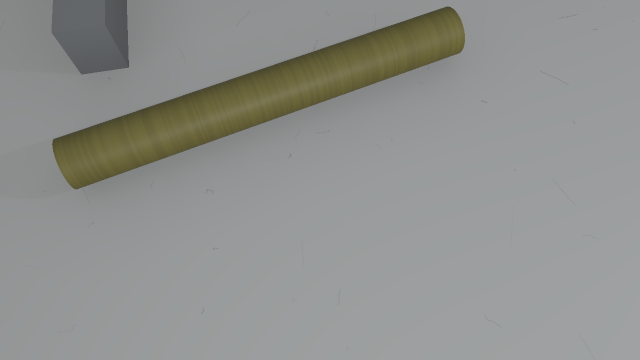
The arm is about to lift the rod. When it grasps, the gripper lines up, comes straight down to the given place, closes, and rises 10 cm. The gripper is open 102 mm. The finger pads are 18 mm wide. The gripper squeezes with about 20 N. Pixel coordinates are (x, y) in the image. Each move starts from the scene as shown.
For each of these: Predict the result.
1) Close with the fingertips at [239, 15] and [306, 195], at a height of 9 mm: It's held firmly, and lifts cleanly.
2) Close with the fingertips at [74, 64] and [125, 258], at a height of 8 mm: A finger hits the solid steel bar on the way in.
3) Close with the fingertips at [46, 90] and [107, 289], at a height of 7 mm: It's held firmly, and lifts cleanly.
